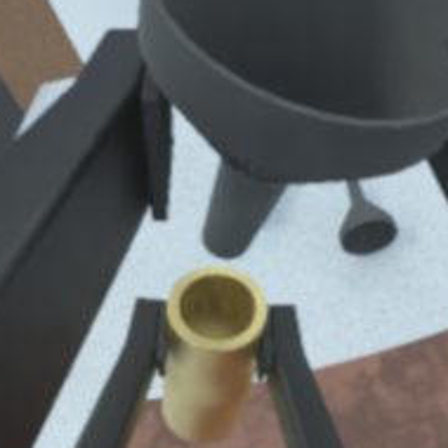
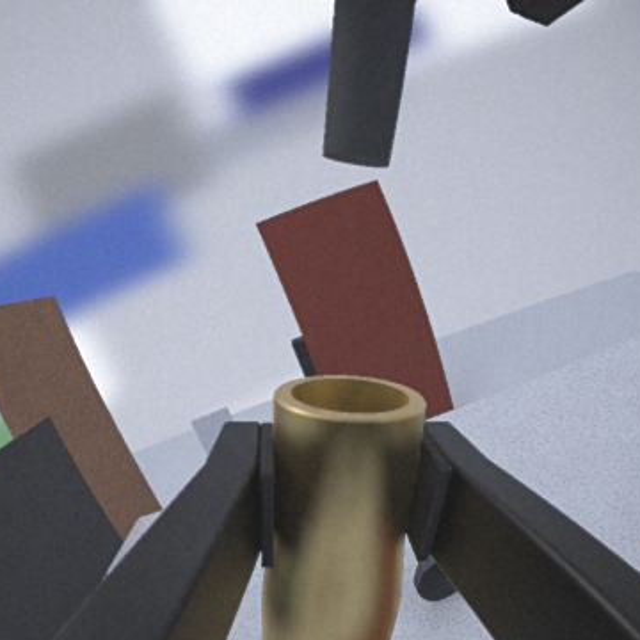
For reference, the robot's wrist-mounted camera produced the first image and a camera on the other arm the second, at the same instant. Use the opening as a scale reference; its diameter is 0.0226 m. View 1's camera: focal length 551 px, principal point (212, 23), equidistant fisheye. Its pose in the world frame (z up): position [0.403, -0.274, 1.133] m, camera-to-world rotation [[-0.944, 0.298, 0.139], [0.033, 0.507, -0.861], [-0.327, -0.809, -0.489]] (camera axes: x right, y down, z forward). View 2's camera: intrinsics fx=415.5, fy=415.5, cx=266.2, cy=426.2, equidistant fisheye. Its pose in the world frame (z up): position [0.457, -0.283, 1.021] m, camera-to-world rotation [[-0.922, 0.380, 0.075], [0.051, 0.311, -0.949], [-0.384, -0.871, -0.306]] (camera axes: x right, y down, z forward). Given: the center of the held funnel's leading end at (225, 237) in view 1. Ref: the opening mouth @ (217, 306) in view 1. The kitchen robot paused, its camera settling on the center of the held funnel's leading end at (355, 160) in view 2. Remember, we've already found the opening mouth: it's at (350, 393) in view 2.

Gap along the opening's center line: 42.1 mm
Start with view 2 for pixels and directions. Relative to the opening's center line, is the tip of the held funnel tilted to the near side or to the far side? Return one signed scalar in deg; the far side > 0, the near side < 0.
6.4
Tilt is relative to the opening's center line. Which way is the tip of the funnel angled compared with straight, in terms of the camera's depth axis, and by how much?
Away from the camera, 6.4°
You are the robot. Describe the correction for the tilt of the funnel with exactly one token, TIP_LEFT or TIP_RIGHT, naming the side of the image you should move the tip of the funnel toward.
TIP_RIGHT
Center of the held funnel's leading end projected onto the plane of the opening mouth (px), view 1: (214, 317)
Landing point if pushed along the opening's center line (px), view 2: (349, 399)
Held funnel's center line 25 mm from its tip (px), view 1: (250, 180)
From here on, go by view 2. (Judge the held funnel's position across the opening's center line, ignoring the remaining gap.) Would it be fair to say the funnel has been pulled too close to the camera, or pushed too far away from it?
pulled
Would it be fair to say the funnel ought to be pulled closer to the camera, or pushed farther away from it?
pushed
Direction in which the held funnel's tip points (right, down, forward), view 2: [-0.11, 0.87, 0.48]
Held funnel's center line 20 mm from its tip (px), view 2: (368, 57)
